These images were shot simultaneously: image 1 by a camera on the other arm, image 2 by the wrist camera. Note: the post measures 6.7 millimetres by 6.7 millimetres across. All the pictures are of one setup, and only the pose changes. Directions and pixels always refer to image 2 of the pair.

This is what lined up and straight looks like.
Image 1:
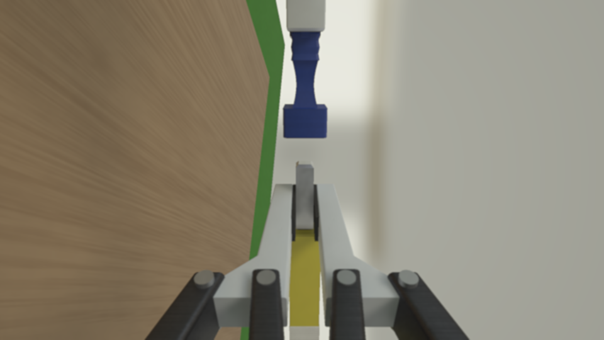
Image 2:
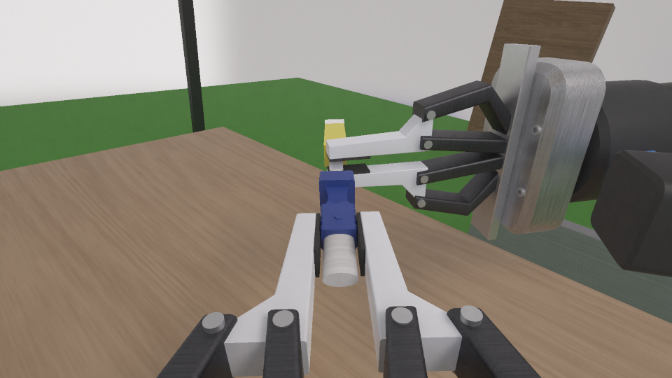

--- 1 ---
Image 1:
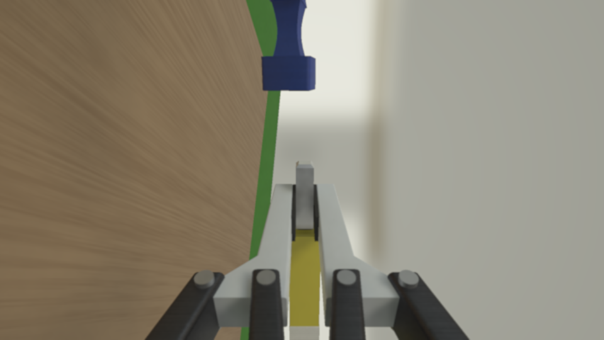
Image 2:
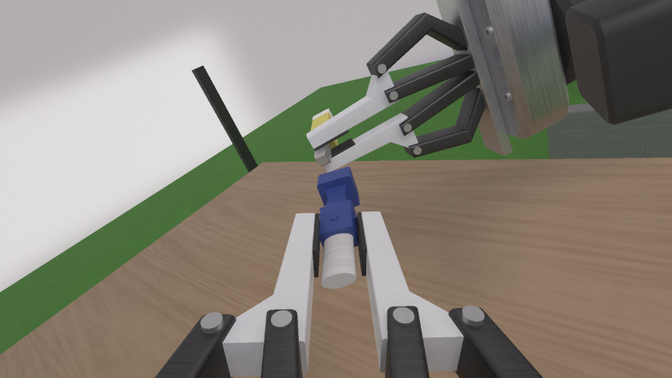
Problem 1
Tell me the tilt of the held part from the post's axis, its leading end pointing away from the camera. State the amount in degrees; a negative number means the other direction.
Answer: -1
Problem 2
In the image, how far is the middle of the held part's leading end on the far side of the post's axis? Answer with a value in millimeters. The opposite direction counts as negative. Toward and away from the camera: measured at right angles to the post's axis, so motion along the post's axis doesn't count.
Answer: 1.4
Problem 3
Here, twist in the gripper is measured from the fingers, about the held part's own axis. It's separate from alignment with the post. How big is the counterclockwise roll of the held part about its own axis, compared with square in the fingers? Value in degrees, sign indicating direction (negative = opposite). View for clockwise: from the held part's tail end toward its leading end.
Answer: 17
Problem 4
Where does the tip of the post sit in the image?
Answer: (322, 160)
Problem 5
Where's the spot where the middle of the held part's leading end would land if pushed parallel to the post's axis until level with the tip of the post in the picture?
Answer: (337, 162)
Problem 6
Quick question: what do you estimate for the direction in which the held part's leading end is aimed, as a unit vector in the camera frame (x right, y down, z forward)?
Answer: [0.01, -0.45, 0.89]
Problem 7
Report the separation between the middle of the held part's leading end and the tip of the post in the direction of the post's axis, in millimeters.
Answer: 26.7 mm

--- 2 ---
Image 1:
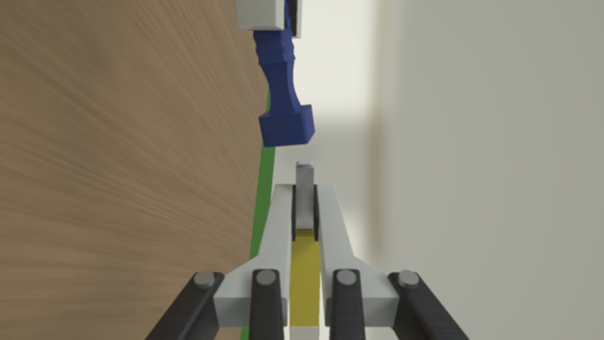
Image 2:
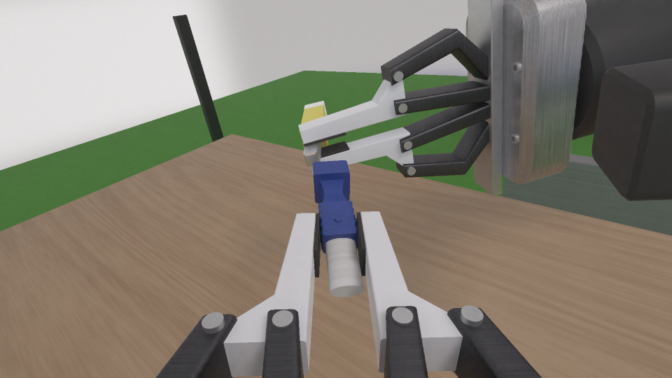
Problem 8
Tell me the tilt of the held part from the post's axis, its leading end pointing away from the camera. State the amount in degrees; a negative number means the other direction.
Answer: -7
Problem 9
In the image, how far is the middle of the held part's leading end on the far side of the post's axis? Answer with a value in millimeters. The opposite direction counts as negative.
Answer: 2.5
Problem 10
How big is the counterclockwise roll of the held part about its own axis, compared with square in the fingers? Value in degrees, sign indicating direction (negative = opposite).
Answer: 0
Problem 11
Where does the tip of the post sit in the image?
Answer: (311, 159)
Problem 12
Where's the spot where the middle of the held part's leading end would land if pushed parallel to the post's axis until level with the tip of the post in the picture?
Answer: (330, 165)
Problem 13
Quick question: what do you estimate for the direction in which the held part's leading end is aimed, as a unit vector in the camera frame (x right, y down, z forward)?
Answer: [-0.09, -0.58, 0.81]
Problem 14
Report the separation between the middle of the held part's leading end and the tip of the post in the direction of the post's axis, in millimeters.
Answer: 10.5 mm

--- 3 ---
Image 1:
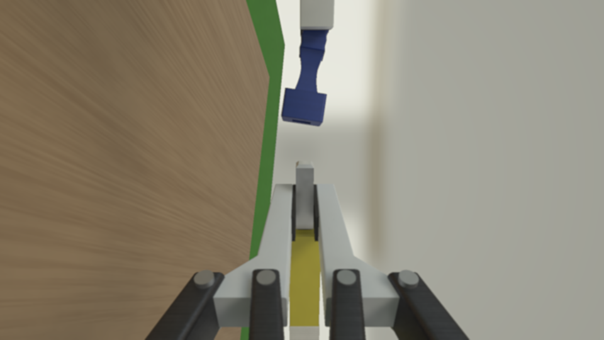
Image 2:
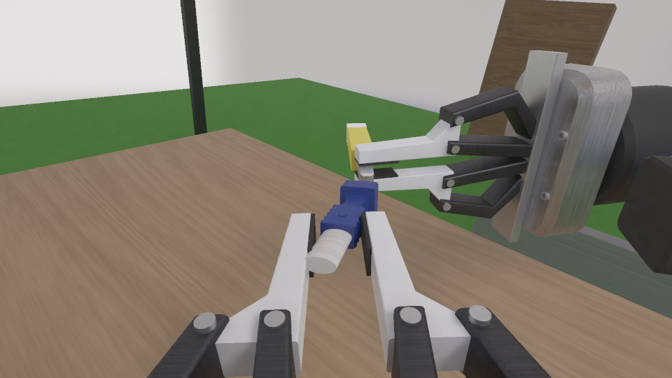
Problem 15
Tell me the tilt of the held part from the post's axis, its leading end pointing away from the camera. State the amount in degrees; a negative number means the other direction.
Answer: 12
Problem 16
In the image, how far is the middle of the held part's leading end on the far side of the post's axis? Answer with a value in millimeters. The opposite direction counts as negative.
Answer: 0.4
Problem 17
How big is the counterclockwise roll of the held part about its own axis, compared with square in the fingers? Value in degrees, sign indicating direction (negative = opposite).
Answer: -1
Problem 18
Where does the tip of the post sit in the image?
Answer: (367, 180)
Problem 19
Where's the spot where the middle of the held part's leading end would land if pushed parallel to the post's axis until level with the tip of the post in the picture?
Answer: (359, 182)
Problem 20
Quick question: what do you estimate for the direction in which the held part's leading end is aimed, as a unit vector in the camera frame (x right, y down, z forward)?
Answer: [0.27, -0.29, 0.92]
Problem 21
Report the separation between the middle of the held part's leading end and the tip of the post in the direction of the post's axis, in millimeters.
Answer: 14.6 mm

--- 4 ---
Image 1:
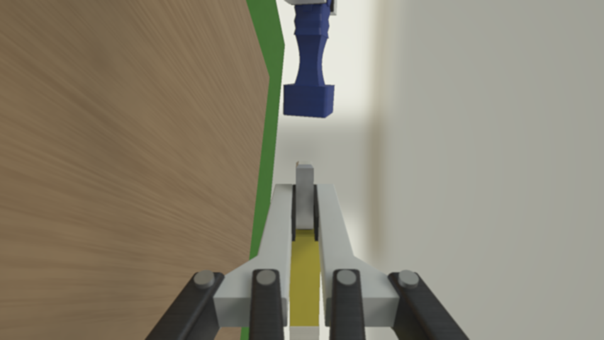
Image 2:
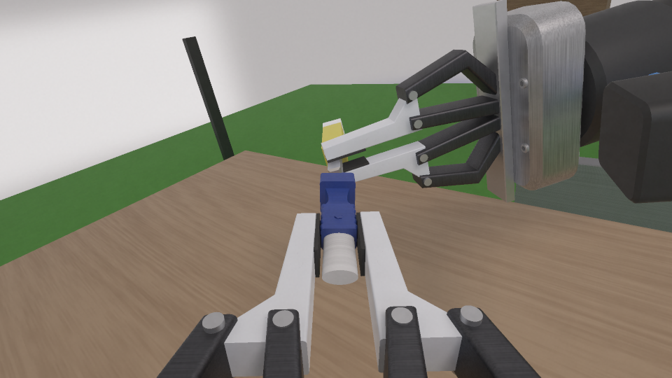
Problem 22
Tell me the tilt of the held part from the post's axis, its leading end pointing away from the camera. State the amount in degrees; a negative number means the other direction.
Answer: 2
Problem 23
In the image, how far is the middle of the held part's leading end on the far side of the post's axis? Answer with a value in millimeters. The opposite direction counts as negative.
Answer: -1.6
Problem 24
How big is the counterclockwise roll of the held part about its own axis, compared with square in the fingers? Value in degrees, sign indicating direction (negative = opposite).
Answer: -1
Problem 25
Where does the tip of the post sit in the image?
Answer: (335, 174)
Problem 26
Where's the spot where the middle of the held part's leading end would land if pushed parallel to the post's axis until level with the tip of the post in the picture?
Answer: (336, 171)
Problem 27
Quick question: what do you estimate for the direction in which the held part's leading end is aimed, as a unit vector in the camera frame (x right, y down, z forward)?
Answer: [-0.01, -0.42, 0.91]
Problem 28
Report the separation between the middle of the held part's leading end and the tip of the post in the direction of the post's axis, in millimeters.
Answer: 18.2 mm
